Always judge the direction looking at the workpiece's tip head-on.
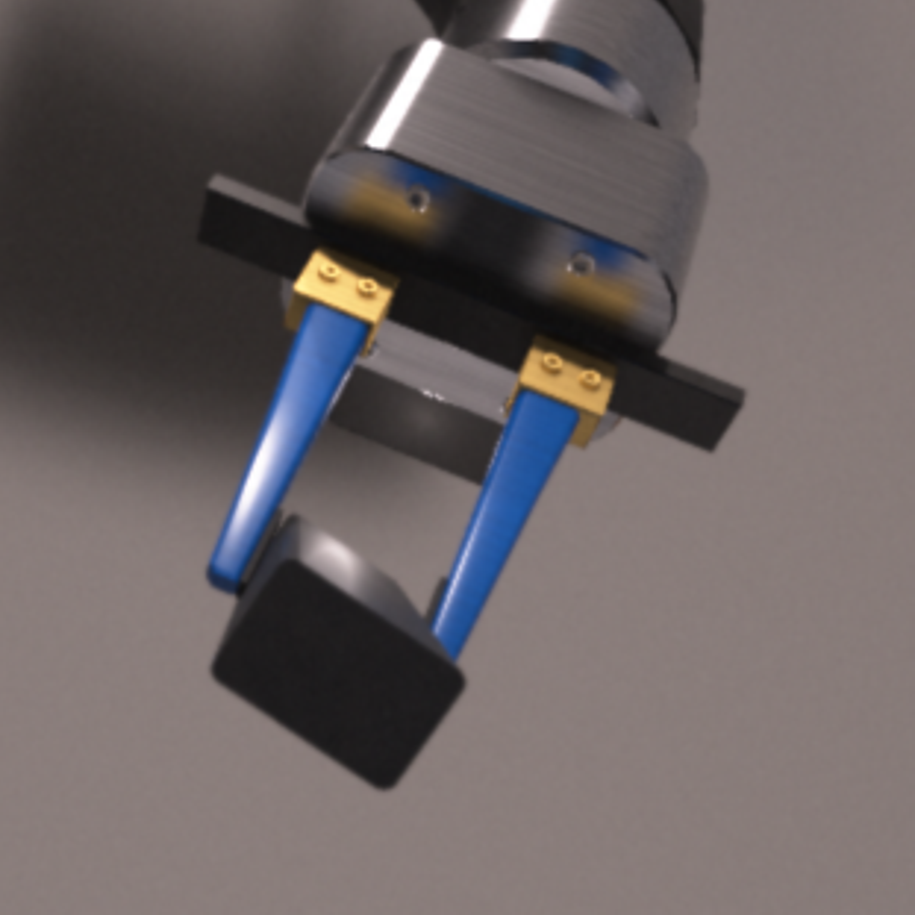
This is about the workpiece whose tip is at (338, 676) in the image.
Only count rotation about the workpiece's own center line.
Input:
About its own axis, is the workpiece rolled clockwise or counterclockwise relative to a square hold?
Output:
clockwise
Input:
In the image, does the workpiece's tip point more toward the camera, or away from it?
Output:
toward
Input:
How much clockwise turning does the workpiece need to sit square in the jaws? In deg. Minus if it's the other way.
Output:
-12
